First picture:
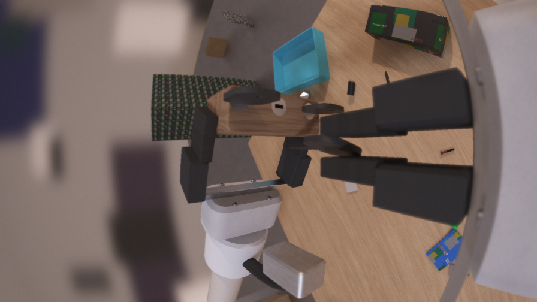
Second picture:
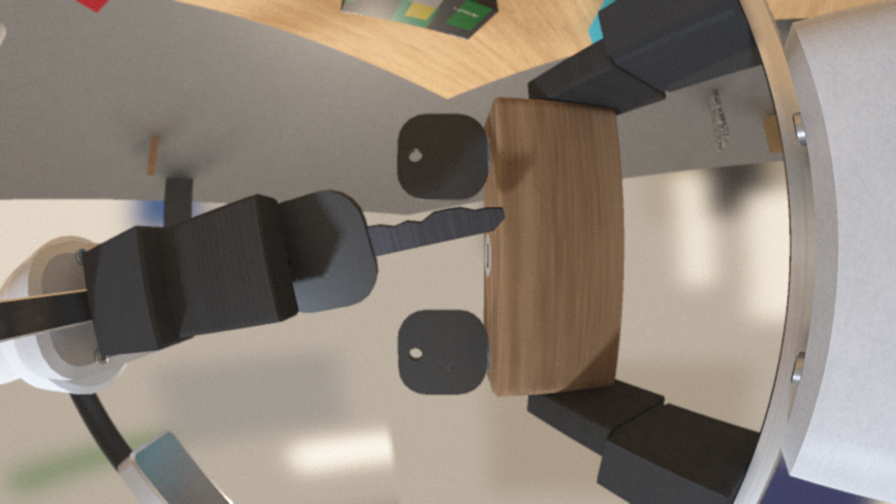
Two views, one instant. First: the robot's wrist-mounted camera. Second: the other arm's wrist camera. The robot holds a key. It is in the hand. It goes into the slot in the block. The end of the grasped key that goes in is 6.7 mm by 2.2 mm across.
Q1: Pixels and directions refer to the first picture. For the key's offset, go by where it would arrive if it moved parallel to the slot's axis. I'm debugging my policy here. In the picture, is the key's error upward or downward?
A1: Downward
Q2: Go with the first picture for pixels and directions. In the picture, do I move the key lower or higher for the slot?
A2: Move it higher in the picture.
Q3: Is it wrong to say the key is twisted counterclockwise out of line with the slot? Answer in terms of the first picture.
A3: Yes
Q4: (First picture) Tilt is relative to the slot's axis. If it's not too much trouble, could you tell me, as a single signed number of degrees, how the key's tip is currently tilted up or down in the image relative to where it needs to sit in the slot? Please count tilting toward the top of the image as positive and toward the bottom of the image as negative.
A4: -3°
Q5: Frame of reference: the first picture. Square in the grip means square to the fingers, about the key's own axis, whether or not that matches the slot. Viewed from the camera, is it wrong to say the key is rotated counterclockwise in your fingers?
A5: Yes
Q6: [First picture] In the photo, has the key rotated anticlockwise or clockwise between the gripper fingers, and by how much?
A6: It has rotated 17° clockwise between the fingers.
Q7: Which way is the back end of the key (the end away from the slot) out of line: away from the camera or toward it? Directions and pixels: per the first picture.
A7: Toward it
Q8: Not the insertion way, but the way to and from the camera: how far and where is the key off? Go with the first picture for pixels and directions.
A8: 6.7 mm too far from the camera
